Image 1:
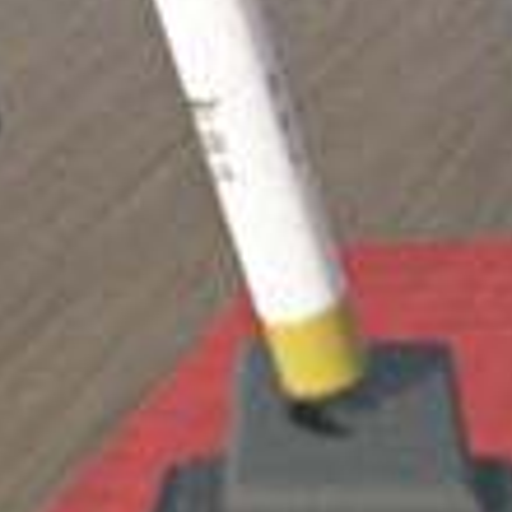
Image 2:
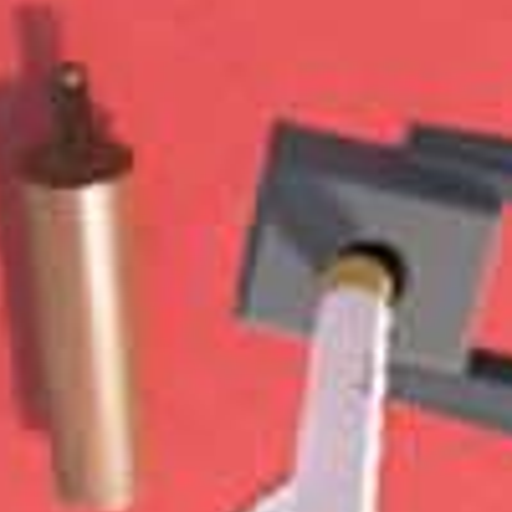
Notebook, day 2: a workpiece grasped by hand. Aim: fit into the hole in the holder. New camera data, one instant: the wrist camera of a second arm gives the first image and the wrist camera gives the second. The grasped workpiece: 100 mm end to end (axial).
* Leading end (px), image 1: [329, 379]
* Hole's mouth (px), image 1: [338, 409]
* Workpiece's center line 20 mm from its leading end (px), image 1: [276, 214]
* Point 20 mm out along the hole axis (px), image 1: [339, 239]
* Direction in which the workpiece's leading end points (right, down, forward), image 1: [0.28, 0.92, 0.26]
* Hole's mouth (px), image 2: [370, 274]
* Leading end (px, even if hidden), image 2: [355, 282]
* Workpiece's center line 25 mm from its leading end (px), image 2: [345, 372]
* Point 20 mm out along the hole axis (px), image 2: [377, 307]
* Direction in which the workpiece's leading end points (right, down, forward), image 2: [0.11, -0.42, 0.90]
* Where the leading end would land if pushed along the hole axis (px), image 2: [355, 278]
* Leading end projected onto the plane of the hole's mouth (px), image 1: [329, 400]
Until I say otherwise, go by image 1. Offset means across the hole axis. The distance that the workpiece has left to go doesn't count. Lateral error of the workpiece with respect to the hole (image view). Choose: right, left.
Left
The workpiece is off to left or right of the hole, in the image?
Left
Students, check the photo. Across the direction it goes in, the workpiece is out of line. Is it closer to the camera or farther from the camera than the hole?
Farther
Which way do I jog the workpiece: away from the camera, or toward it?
toward
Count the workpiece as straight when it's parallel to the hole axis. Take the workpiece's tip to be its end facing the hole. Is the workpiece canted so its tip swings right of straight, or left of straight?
Right
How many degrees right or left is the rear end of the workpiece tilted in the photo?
16° left.
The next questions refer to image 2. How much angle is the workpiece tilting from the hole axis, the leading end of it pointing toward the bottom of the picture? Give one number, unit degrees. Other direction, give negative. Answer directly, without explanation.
-16
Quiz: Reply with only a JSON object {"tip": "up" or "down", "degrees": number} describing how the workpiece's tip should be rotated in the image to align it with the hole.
{"tip": "down", "degrees": 16}
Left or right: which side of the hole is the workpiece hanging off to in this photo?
left
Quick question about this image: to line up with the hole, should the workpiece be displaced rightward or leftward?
It should be displaced rightward.
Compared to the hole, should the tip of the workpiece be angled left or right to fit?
Left.
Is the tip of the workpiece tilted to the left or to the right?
The tip is tilted to the right.
